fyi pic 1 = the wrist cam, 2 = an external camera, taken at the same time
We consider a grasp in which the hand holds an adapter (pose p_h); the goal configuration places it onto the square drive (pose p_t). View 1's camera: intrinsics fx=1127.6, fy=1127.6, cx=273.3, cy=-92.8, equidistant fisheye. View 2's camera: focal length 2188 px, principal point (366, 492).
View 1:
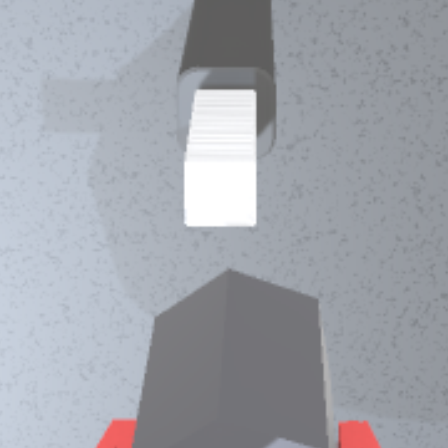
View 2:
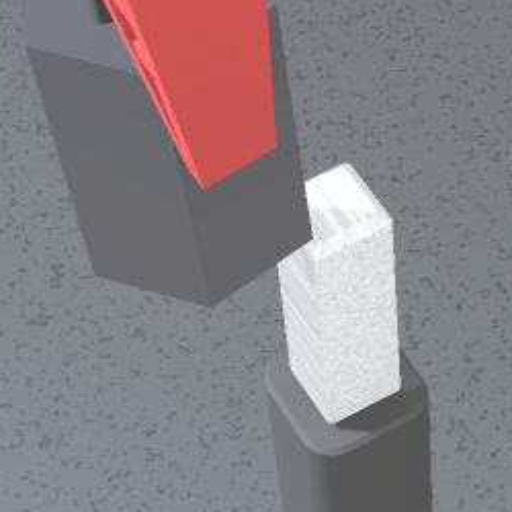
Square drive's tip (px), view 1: (220, 197)
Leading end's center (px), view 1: (243, 346)
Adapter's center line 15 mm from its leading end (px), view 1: (240, 416)
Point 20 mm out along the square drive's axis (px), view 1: (215, 268)
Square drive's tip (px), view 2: (330, 204)
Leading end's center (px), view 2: (197, 210)
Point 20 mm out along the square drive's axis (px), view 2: (318, 68)
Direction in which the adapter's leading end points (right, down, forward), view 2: [0.08, 0.52, 0.85]
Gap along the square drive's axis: 12.5 mm
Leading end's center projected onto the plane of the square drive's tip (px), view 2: (210, 289)
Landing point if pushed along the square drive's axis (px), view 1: (244, 299)
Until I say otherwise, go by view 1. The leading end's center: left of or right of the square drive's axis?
Right
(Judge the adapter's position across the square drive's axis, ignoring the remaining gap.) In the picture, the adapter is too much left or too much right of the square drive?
Too much right
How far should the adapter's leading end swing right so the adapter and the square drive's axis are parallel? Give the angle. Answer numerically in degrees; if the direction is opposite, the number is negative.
-1
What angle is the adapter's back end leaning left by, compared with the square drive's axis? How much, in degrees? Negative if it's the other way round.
1
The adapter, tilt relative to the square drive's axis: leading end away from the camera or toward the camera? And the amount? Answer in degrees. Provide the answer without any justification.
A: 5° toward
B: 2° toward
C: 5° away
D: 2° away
B
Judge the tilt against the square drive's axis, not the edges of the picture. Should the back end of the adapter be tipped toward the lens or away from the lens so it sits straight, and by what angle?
Toward the lens, 2°
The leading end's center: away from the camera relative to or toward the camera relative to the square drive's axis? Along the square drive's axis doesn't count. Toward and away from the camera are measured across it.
Away
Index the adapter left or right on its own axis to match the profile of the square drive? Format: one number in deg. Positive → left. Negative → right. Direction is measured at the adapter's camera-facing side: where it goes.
22
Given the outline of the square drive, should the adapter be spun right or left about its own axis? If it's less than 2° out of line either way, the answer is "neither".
Left
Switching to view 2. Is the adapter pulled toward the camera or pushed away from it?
pulled
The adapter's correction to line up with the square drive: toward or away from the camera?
Away
